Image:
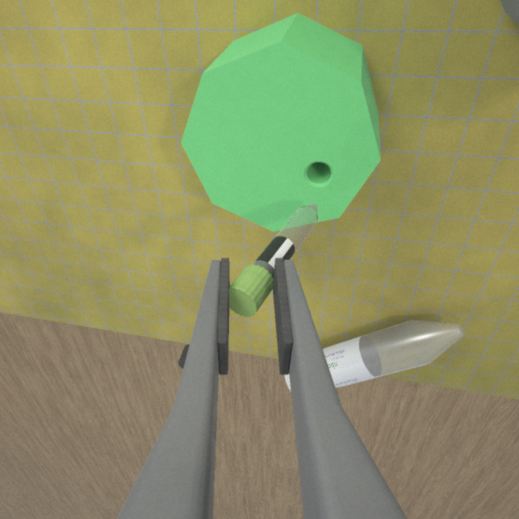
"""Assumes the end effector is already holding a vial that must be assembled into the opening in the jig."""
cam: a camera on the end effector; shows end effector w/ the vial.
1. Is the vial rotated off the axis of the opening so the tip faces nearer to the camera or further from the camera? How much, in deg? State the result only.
0°
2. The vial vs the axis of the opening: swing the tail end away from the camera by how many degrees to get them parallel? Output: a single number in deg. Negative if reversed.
0
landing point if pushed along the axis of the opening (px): (316, 193)
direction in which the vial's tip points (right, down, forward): [0.49, -0.55, 0.68]
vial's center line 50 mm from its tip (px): (254, 283)
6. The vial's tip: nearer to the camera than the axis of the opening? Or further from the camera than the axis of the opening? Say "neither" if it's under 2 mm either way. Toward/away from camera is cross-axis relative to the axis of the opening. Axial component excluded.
further
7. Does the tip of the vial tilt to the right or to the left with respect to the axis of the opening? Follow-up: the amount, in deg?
right, 16°
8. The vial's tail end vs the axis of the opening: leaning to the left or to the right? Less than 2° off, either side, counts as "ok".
left
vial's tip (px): (314, 206)
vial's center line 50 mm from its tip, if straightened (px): (298, 297)
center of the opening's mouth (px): (318, 174)
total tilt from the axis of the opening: 16°
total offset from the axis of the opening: 0.9 cm
